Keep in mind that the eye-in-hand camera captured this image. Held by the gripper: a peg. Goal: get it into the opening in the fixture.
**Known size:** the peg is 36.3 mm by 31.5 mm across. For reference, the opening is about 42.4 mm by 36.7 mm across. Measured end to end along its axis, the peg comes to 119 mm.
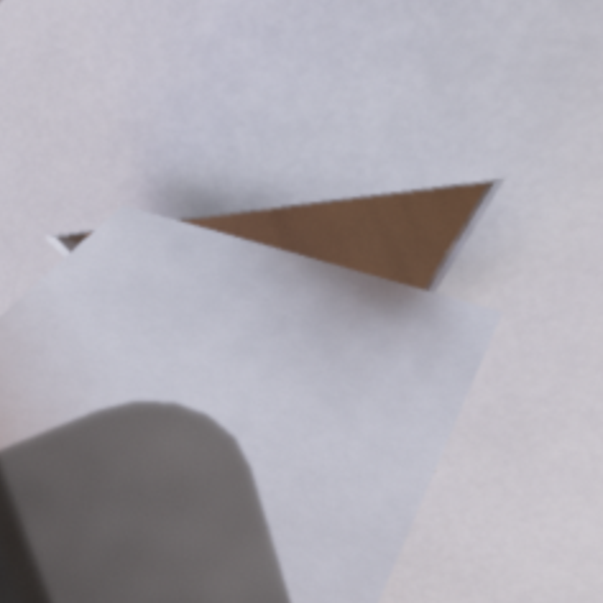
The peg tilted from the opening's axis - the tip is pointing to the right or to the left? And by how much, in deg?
4 degrees right
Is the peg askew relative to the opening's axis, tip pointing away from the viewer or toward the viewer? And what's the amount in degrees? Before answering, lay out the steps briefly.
If it were straight, the peg would be seen about 33° from end-on
It's seen about 26° from end-on
Its back end leans 33 - 26 = 7° toward the viewer, so its tip points away from the viewer
Final answer: 7 degrees away
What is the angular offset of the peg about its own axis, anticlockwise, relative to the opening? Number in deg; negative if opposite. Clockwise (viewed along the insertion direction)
-24
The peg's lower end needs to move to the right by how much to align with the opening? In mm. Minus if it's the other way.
-1.1
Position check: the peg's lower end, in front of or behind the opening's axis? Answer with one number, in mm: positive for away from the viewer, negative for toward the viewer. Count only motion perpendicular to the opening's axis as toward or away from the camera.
-0.6
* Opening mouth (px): (268, 317)
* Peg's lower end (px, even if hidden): (268, 343)
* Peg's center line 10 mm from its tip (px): (240, 381)
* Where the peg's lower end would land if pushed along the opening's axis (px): (281, 317)
